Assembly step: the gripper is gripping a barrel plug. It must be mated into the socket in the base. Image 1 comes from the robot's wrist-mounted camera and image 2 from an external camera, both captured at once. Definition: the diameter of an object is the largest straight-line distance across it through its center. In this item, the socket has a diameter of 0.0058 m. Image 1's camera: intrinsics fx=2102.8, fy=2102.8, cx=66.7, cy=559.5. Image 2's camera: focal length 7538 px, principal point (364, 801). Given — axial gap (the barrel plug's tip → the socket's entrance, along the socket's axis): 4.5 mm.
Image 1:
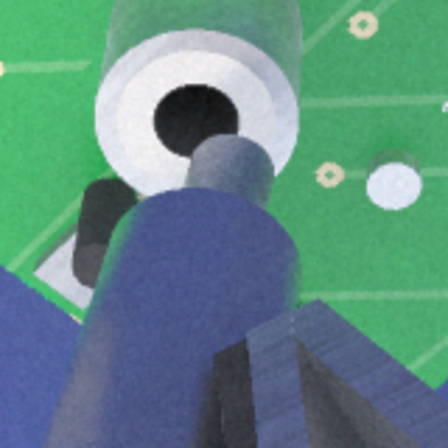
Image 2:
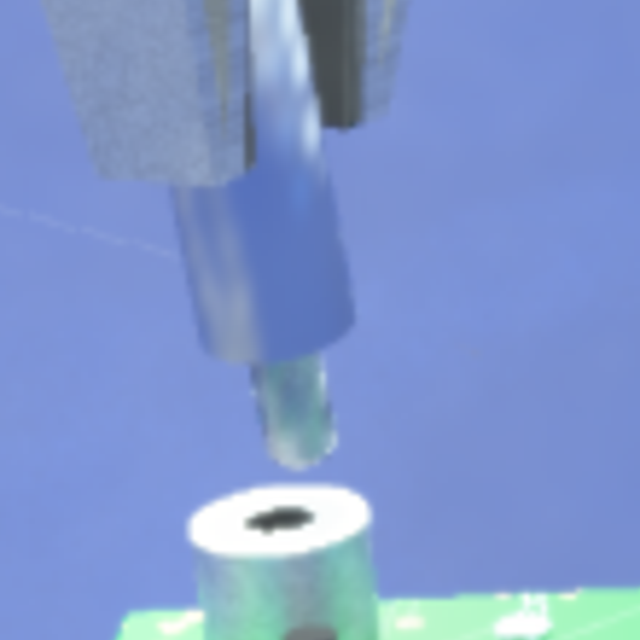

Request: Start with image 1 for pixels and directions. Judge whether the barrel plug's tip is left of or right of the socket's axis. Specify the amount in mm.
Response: Right, 2.7 mm
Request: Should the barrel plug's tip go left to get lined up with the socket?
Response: Yes
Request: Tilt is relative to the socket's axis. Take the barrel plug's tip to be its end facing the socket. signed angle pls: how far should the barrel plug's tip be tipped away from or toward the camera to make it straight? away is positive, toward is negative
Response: +4°
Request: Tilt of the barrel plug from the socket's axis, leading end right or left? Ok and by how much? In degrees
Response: Right, 7°
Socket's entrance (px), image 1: (196, 121)
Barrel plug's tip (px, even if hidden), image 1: (234, 162)
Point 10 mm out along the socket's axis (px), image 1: (187, 206)
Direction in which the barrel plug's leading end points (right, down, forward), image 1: [0.22, -0.71, 0.67]
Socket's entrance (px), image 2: (278, 520)
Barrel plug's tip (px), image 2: (303, 455)
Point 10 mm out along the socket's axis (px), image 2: (264, 396)
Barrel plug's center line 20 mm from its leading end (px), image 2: (257, 219)
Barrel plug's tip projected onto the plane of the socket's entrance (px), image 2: (310, 511)
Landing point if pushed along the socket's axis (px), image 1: (237, 125)
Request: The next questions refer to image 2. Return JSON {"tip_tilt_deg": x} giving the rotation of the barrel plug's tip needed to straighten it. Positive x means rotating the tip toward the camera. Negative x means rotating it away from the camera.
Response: {"tip_tilt_deg": 7}
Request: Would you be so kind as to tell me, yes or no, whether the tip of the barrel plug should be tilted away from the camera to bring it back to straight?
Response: No
